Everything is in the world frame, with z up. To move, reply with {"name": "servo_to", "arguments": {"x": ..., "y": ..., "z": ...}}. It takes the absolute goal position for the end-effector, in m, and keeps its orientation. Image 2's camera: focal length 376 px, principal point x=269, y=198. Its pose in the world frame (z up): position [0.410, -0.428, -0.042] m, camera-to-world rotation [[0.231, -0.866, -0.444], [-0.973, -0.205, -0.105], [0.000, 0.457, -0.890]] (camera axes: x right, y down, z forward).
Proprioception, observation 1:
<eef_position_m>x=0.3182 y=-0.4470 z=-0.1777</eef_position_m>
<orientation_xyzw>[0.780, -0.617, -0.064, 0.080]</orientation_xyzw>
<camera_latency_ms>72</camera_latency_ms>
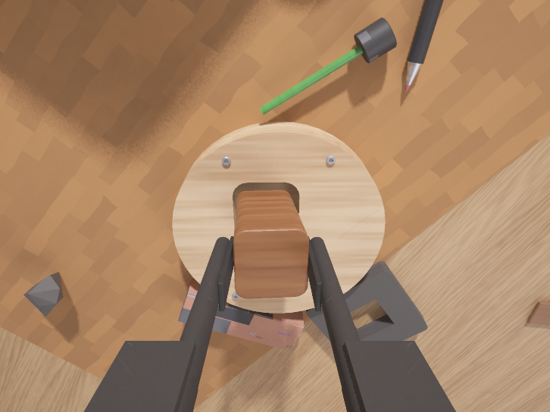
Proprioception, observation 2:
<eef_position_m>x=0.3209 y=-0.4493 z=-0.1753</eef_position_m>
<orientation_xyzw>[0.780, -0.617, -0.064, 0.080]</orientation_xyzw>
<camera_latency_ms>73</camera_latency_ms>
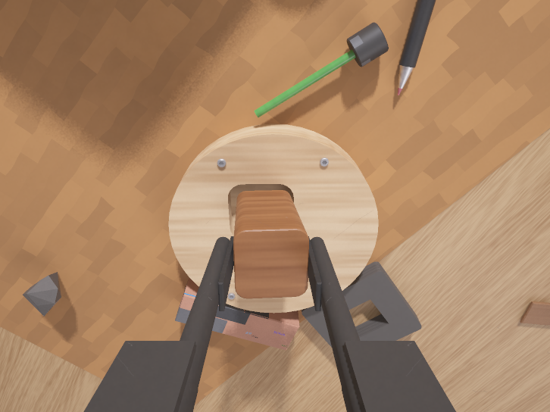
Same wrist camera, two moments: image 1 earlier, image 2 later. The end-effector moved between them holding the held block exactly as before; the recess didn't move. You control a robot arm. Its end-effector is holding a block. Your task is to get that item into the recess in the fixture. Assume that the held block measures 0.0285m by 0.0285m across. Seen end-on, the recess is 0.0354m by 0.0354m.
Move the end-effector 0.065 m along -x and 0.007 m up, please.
{"name": "servo_to", "arguments": {"x": 0.2559, "y": -0.4493, "z": -0.1683}}
